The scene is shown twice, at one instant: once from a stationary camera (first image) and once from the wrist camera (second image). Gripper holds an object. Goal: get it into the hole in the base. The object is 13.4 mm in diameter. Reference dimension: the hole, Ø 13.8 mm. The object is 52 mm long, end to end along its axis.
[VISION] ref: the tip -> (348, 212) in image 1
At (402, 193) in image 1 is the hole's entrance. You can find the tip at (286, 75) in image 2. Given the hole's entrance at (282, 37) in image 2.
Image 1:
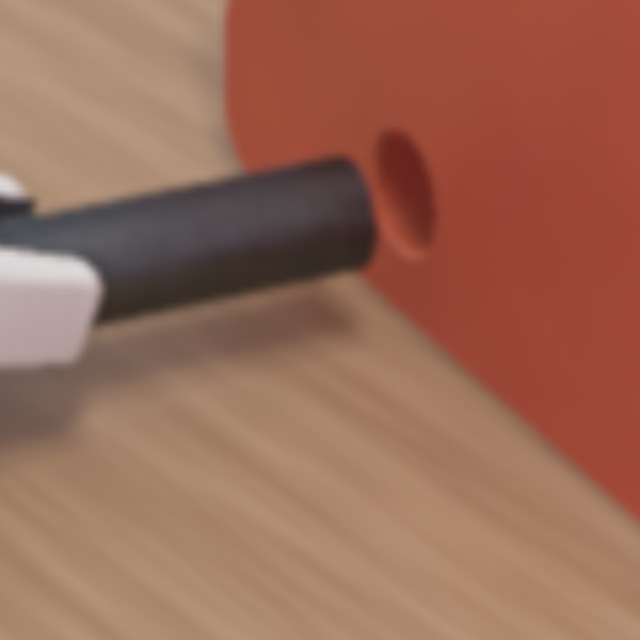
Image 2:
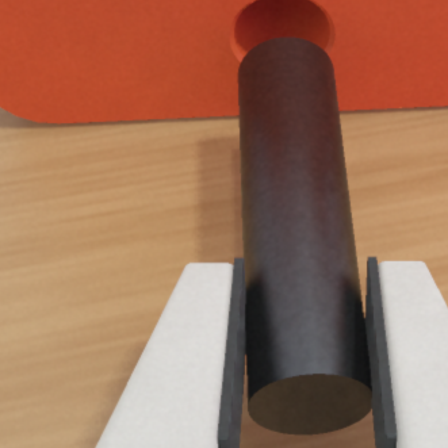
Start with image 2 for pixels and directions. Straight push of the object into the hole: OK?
Not yet. Shift the object 1.0 mm to the near side. Then guide it straight in.
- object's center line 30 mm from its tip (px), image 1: (108, 262)
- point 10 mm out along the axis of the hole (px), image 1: (325, 209)
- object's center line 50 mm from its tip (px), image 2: (310, 392)
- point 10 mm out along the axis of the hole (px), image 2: (286, 85)
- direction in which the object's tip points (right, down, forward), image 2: [-0.08, -0.80, 0.59]
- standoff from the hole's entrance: 7.0 mm
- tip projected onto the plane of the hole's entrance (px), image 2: (283, 42)
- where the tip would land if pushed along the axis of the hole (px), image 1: (402, 201)

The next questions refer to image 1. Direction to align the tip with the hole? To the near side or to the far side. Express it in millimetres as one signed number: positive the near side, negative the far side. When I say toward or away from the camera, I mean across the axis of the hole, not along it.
0.4
